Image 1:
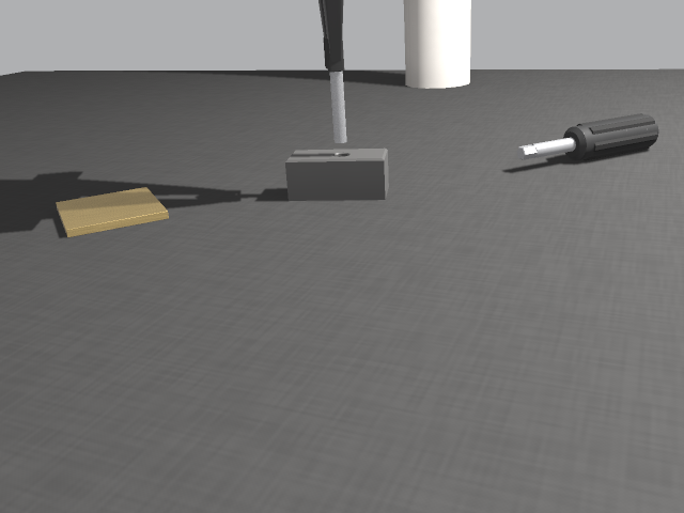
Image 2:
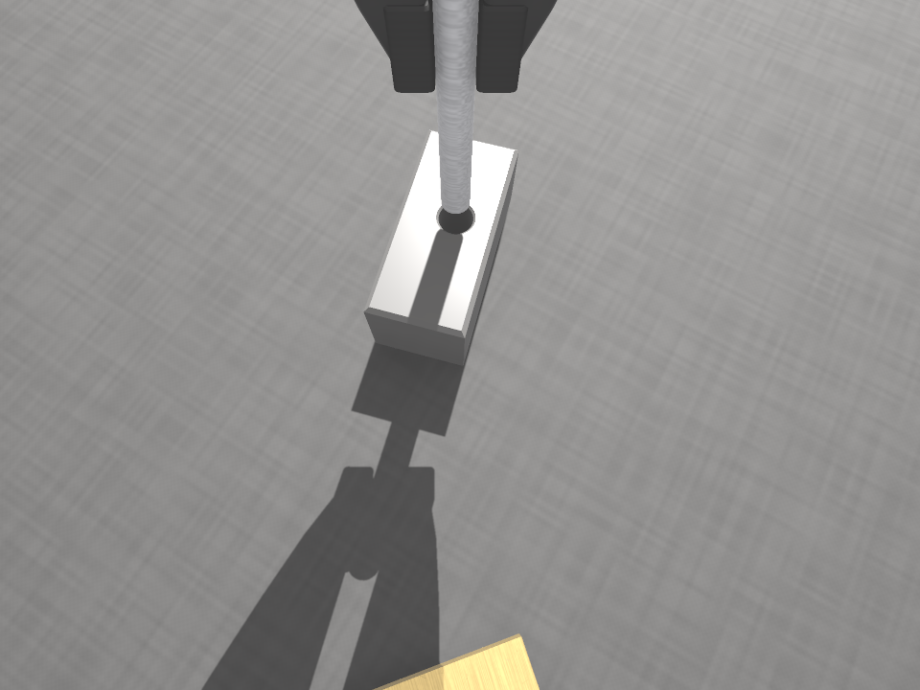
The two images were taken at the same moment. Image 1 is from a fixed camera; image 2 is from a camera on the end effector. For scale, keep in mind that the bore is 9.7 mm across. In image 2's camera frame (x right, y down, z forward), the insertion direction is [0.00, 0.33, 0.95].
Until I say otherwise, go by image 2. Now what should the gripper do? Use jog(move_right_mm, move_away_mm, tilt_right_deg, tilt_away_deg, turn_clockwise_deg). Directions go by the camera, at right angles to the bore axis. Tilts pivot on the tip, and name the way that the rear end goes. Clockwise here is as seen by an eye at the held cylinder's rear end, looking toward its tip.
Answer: jog(0.1, 0.0, 0, 0, 0)
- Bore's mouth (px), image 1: [341, 154]
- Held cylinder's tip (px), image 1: [340, 142]
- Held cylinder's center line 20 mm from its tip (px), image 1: [338, 109]
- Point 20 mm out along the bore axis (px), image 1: [339, 122]
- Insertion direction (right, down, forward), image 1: [0.05, 0.93, 0.37]
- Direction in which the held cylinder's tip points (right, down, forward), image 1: [0.06, 0.93, 0.37]
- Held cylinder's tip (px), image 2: [455, 201]
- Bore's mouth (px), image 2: [455, 217]
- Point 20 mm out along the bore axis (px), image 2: [456, 172]
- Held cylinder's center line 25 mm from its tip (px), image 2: [455, 137]
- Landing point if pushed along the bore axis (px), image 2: [455, 217]
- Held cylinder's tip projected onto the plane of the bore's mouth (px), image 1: [341, 154]

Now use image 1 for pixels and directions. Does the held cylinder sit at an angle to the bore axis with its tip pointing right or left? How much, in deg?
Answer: 0°
